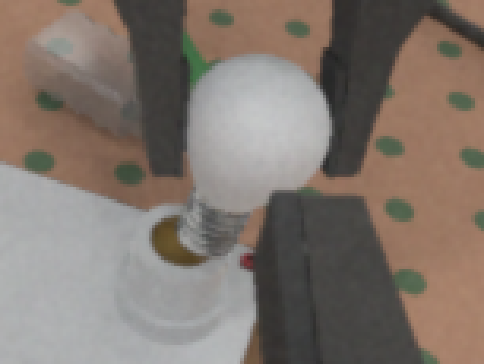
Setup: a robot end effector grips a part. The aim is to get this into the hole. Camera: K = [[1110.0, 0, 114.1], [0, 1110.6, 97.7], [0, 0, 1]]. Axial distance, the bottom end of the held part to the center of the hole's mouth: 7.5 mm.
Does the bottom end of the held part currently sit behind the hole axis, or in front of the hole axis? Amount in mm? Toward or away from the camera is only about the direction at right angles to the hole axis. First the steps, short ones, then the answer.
Leading end at (204, 237), hole at (182, 240)
Gap along the axis ≈ 7.5 mm
Pushed straight in, it lands at (199, 258)
Its miss has a component of 13.5 px toward the viewer
Scale that way ≈ 3.35 px/mm
Offset = 13.5 / 3.35 = 4.0 mm
=> In front, 4.0 mm

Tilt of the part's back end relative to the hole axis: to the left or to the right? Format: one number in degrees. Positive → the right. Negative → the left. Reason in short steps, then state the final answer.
Leading end at (204, 237)
30 mm back along its center line: (252, 133)
If it were straight, that would be at (228, 141)
The difference has a component of 21.7 px to the right
At about 4.94 px/mm, that's 21.7 / 4.94 = 4.4 mm
Its back end leans asin(4.4 / 30) = 8° that way, so its leading end points to the left
=> 8

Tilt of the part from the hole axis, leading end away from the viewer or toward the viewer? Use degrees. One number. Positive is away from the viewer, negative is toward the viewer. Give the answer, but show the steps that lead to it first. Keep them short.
Leading end at (204, 237)
30 mm back along its center line: (252, 133)
If it were straight, that would be at (228, 141)
The difference has a component of 15.2 px away from the viewer
At about 3.33 px/mm, that's 15.2 / 3.33 = 4.6 mm
Its back end leans asin(4.6 / 30) = 9° that way, so its leading end points toward the viewer
=> -9

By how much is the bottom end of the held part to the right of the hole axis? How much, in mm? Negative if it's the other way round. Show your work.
Leading end at (204, 237), hole at (182, 240)
Gap along the axis ≈ 7.5 mm
Pushed straight in, it lands at (199, 258)
Its miss has a component of 20.4 px to the right
Scale that way ≈ 4.43 px/mm
Offset = 20.4 / 4.43 = 4.6 mm
=> 4.6
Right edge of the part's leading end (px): (232, 248)
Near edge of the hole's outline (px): (176, 265)
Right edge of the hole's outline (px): (214, 249)
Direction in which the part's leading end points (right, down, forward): [-0.28, 0.78, 0.56]
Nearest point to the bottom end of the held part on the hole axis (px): (187, 219)
